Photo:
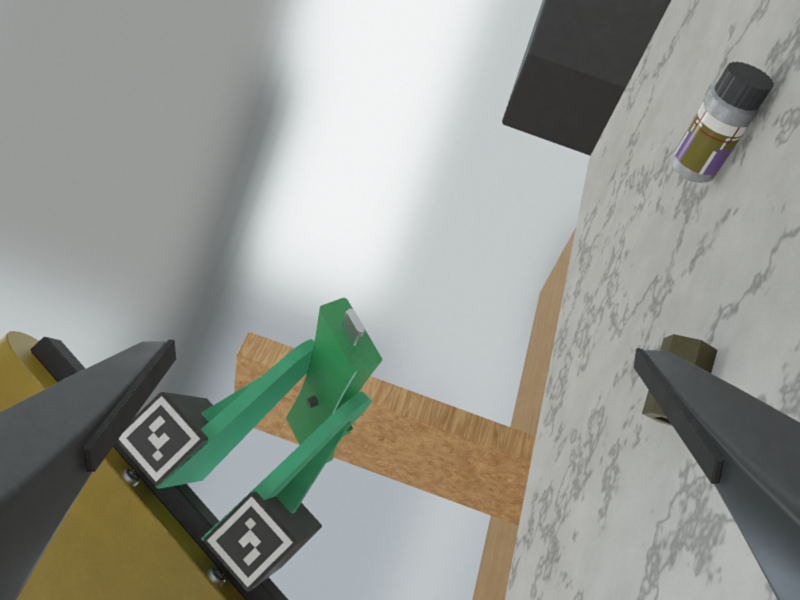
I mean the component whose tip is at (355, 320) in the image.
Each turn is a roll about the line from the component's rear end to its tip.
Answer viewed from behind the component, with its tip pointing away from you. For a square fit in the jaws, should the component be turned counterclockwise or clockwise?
clockwise
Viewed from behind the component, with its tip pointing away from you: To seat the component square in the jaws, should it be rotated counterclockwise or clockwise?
clockwise
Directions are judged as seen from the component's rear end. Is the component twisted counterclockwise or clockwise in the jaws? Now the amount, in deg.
16° counterclockwise
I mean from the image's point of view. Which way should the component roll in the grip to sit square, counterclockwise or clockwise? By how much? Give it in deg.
16° counterclockwise
